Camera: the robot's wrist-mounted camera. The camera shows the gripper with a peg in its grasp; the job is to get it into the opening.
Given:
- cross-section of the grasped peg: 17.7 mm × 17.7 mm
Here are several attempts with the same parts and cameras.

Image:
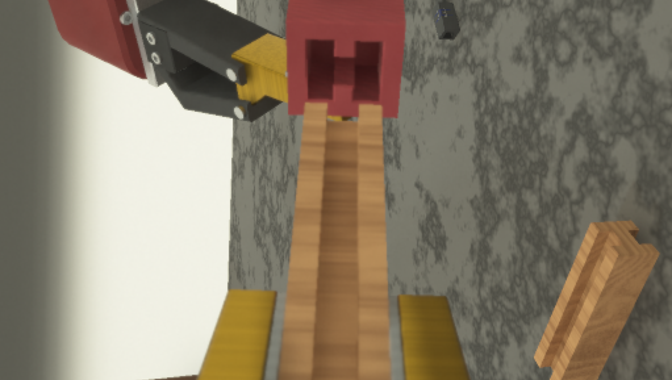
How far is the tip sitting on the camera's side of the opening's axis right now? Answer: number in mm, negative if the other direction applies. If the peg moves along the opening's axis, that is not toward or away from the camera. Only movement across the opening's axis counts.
0
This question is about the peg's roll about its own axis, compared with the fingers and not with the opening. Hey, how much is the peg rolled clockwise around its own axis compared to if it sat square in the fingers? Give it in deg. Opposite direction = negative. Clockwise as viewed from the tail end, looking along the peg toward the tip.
0
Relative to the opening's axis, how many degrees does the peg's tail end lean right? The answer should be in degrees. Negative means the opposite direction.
0
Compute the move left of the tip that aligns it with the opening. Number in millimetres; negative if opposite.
0
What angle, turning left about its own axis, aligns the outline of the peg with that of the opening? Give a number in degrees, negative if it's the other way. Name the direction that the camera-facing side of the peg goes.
0
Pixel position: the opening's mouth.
(344, 72)
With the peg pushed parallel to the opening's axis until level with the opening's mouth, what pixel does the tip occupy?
(344, 72)
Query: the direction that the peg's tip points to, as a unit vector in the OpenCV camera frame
[0.02, -0.61, 0.79]
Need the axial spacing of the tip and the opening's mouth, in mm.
24

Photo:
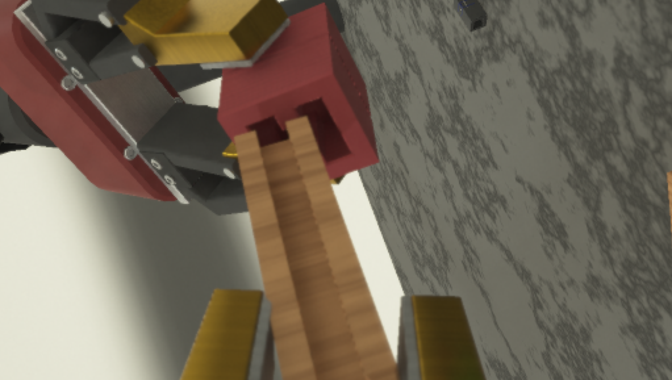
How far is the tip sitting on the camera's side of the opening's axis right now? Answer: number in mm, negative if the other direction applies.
0
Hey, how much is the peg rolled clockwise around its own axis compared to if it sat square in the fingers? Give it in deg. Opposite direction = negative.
-12
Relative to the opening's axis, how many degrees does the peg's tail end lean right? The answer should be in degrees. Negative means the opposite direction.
9
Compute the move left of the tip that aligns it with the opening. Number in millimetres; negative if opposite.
-6
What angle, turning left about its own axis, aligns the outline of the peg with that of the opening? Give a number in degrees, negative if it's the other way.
13
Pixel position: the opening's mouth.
(301, 141)
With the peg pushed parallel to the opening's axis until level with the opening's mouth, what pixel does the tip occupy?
(278, 141)
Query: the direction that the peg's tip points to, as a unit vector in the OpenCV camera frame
[-0.24, -0.50, 0.83]
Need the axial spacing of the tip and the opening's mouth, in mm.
5

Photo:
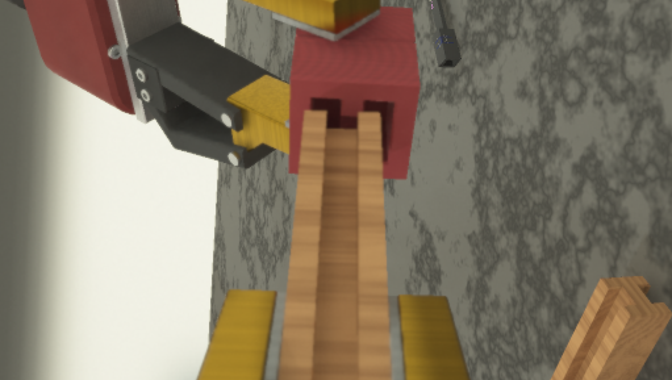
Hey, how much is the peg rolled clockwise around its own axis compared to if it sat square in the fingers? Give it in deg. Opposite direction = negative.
0
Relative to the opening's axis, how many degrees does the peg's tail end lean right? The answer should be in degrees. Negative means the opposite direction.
0
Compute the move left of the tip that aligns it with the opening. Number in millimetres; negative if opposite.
-2
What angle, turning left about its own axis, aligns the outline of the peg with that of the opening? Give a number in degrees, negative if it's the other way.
-2
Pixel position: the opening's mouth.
(351, 132)
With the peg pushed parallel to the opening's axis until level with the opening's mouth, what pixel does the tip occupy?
(341, 132)
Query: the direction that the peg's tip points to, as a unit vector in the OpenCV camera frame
[0.01, -0.57, 0.82]
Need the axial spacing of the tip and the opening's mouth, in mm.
3

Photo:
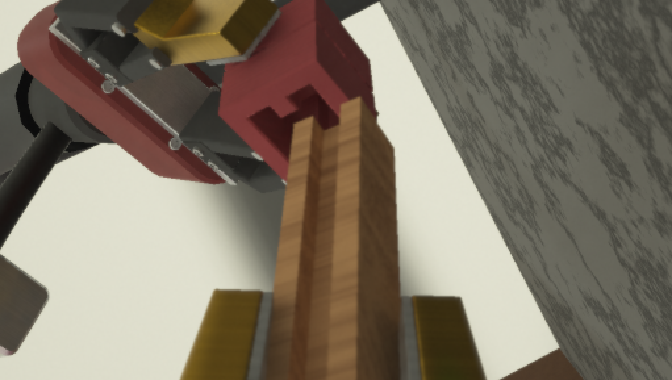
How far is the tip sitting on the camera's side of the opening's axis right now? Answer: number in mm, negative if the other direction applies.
9
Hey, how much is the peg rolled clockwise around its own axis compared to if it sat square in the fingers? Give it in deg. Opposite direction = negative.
-30
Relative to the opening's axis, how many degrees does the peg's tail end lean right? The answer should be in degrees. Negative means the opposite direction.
-4
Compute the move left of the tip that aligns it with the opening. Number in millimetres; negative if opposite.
11
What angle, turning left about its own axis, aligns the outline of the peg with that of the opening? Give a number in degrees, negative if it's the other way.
4
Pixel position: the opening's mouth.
(300, 125)
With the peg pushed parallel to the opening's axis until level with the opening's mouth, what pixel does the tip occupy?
(342, 97)
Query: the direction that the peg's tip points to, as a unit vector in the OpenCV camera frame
[0.03, -0.59, 0.80]
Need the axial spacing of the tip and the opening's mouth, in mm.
14

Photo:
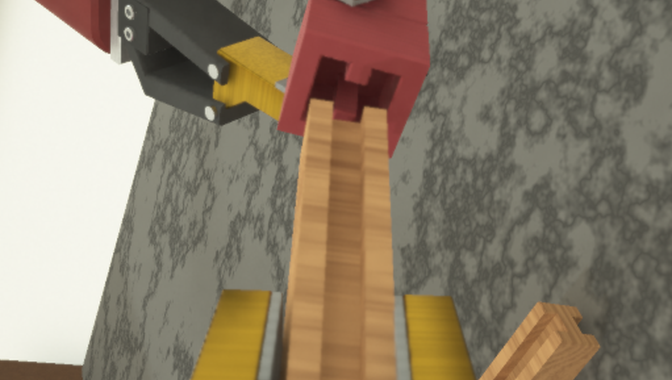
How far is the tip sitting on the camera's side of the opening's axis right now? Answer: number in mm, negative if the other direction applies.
-4
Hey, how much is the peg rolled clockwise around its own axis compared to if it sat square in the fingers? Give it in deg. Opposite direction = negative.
8
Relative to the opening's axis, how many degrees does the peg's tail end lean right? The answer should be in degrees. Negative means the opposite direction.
3
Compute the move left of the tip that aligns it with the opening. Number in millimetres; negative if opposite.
-1
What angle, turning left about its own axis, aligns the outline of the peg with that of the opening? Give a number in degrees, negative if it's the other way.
-6
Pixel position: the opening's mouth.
(350, 98)
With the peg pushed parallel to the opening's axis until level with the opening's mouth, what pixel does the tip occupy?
(344, 112)
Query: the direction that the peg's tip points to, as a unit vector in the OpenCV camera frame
[0.02, -0.61, 0.79]
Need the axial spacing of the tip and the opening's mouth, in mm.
7
